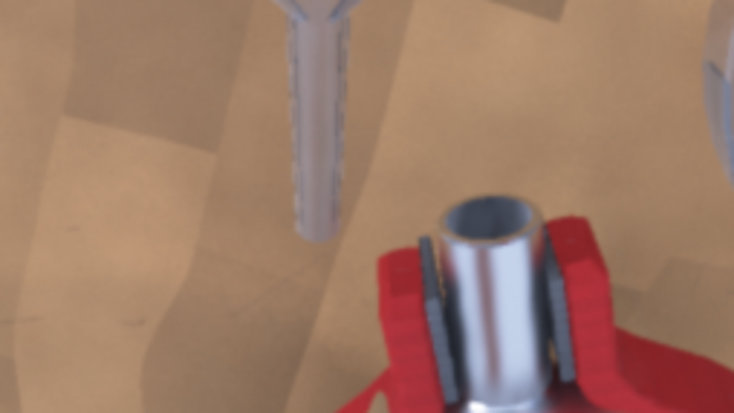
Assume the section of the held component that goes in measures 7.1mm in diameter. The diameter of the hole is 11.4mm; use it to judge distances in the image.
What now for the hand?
Swing the held component's rear end 8° left and 19° away from the camera, pivoting on its tip. Move the held component 22 mm right. Then slide it straight in.

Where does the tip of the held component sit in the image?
(317, 226)

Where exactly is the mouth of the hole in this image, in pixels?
(488, 217)

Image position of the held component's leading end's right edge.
(339, 225)

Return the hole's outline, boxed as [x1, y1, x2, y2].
[445, 196, 531, 240]

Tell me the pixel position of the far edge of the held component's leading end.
(317, 210)

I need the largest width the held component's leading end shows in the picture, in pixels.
43

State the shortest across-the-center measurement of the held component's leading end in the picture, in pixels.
32

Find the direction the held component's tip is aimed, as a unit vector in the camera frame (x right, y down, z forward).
[0.00, 0.77, 0.63]

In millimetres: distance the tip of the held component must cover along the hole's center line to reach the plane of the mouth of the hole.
2 mm

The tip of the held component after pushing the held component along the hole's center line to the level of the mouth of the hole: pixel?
(319, 236)
